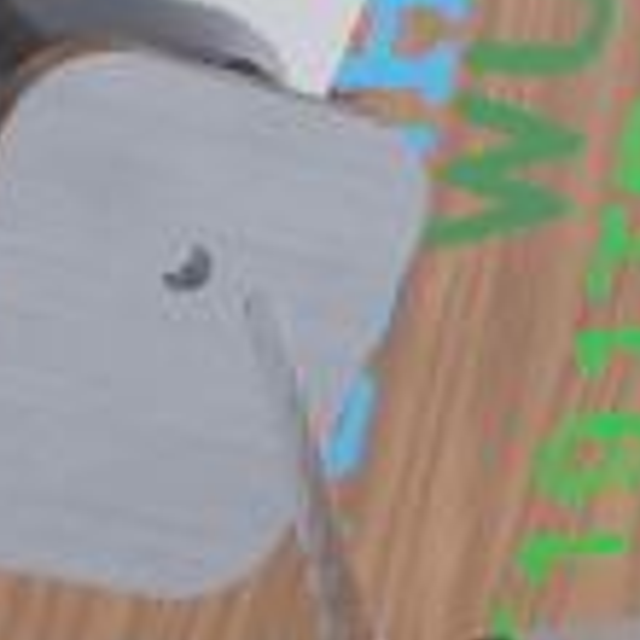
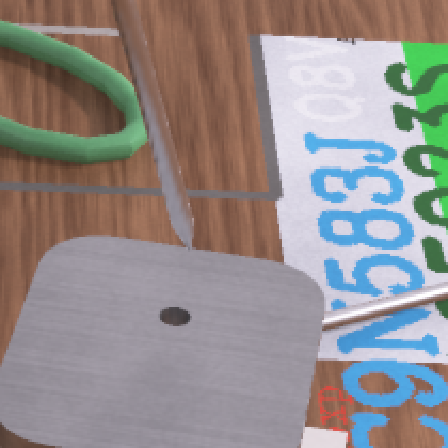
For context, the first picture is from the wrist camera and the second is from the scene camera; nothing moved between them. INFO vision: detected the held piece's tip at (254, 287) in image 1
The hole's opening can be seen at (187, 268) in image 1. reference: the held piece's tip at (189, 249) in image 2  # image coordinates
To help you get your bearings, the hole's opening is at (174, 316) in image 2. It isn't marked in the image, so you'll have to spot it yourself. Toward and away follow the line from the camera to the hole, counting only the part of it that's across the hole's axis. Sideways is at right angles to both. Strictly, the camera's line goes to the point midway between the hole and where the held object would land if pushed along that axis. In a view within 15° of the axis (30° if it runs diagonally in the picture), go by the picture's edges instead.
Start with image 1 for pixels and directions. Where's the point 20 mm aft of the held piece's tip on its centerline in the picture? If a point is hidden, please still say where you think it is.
(291, 418)
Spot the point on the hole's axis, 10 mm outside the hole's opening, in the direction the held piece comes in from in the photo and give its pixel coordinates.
(241, 323)
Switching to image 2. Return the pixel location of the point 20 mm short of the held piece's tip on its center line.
(152, 111)
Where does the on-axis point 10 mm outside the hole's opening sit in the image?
(180, 247)
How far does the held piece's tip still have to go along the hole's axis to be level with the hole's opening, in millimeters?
8 mm
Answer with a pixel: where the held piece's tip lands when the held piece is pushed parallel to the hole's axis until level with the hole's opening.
(184, 306)
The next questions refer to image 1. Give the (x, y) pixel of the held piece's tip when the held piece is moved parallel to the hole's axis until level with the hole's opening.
(209, 242)
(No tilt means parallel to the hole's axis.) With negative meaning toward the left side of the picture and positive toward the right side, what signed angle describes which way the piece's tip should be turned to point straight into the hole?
-13°
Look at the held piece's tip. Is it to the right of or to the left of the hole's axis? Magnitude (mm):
right, 2 mm
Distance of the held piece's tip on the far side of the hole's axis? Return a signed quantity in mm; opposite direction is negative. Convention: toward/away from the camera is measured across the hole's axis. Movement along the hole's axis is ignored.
0
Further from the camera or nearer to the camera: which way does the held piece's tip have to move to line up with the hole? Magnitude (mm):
0 mm
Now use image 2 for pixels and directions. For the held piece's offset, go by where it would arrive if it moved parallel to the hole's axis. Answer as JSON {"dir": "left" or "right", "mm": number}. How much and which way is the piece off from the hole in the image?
{"dir": "right", "mm": 1}
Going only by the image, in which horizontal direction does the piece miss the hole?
Rightward
